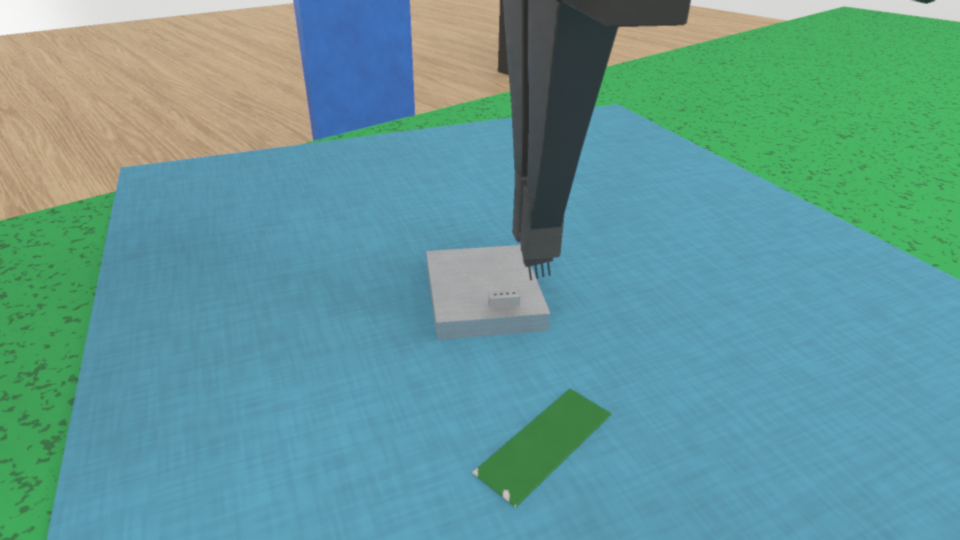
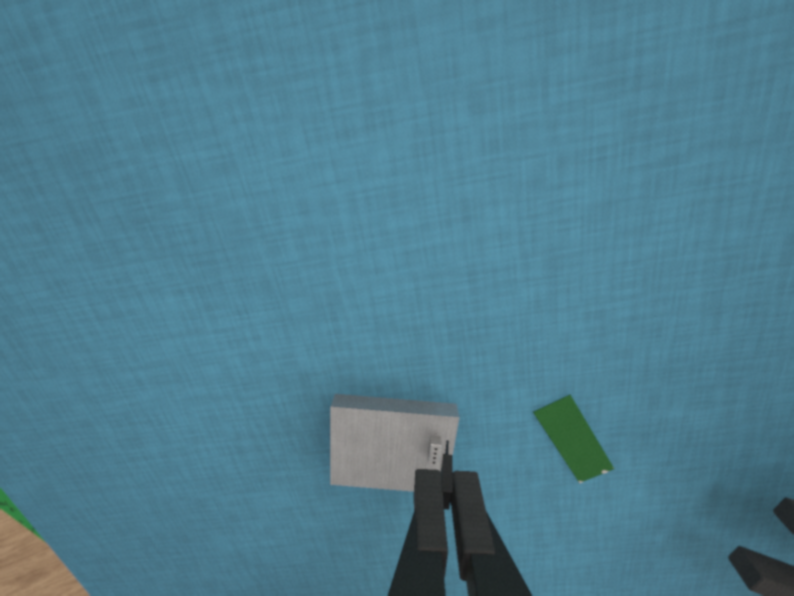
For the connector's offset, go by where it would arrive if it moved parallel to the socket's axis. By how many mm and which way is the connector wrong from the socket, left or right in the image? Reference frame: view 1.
13.8 mm right
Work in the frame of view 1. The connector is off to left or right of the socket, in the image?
Right
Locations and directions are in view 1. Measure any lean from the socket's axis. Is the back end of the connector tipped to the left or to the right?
left
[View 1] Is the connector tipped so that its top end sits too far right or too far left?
left
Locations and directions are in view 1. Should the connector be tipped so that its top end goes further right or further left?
right
